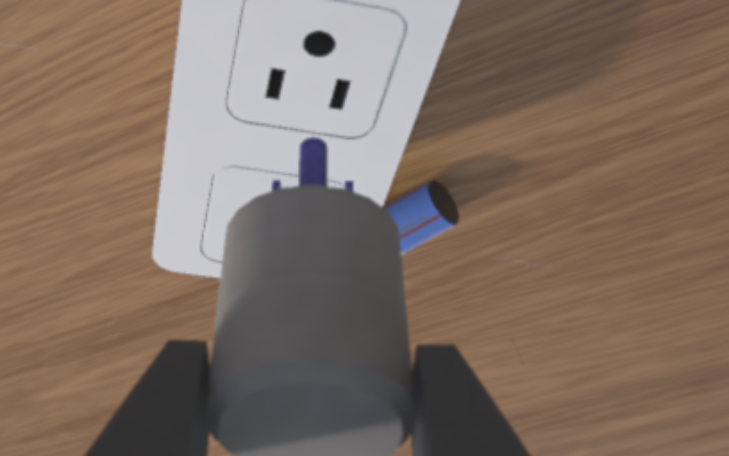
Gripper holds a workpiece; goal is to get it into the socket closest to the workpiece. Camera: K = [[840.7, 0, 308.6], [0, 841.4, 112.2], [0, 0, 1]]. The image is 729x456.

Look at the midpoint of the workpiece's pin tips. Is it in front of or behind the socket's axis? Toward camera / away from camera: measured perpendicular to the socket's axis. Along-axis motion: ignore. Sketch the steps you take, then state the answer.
Tip at (313, 170), socket at (312, 68)
Gap along the axis ≈ 22.1 mm
Pushed straight in, it lands at (314, 89)
Its miss has a component of 20.4 px away from the viewer
Scale that way ≈ 4.09 px/mm
Offset = 20.4 / 4.09 = 5.0 mm
Final answer: Behind

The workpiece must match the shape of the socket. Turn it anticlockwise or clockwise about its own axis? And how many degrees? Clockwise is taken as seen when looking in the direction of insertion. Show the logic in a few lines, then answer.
Across its tip, its midline runs from (272, 169) to (354, 170)
Matched to the socket, that would run from (272, 164) to (353, 176)
So it's rolled about 11° anticlockwise
Final answer: Clockwise, 11°

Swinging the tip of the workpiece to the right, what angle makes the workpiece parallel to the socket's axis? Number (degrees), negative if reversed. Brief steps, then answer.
Tip at (313, 170)
30 mm back along its center line: (311, 315)
If it were straight, that would be at (310, 315)
The difference has a component of 0.8 px to the right
At about 6.84 px/mm, that's 0.8 / 6.84 = 0.1 mm
Its rear end leans asin(0.1 / 30) = 0° that way
Final answer: 0
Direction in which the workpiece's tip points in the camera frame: [0.01, -0.65, 0.76]
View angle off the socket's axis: 38°
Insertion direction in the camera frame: [0.02, -0.66, 0.75]
